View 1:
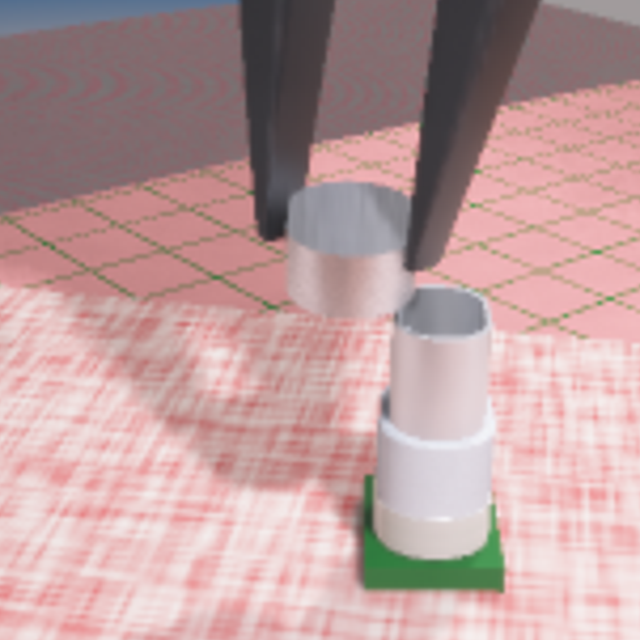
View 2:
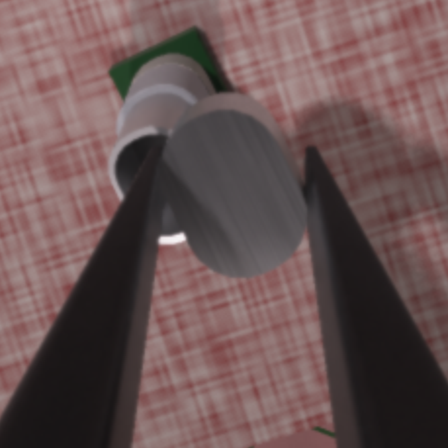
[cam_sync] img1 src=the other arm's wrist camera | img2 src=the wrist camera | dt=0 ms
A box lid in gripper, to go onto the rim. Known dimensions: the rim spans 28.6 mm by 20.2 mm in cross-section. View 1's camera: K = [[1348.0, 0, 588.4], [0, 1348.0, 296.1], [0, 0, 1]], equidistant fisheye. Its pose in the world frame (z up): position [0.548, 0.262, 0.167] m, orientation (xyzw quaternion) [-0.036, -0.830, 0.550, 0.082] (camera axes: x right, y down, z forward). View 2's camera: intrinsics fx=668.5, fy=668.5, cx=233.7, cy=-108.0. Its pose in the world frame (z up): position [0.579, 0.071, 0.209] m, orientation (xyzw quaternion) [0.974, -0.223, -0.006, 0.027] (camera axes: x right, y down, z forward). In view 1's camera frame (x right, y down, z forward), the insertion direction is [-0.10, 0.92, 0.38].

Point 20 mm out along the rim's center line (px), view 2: [149, 233]
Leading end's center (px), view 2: [235, 168]
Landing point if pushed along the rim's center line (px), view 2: [235, 155]
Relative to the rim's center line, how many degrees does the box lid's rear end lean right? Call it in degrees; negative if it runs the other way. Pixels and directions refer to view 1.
0.4
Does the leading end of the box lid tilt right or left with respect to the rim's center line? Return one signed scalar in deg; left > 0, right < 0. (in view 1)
0.4
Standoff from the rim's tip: 0.006 m
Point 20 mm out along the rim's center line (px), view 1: [447, 219]
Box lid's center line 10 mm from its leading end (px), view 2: [233, 186]
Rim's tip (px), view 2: [160, 185]
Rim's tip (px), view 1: [442, 311]
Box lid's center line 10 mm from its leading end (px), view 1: [351, 233]
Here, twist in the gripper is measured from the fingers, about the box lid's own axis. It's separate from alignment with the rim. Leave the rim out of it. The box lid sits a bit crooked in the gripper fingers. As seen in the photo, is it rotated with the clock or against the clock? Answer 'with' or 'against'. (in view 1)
against
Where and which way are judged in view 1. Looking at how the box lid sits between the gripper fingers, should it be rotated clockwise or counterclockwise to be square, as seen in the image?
Clockwise
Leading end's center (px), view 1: [350, 277]
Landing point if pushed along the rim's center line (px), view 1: [349, 306]
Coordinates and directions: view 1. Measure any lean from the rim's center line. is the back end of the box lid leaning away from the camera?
no
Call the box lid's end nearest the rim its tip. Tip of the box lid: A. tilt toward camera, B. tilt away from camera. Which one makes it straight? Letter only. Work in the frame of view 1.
A
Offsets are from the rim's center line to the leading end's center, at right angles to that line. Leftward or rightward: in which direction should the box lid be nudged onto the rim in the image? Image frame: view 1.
Rightward
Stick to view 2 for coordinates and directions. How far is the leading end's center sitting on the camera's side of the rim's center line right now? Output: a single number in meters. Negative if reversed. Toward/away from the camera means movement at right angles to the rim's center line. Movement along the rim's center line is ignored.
0.009
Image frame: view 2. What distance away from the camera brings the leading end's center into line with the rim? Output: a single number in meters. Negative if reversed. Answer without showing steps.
0.009
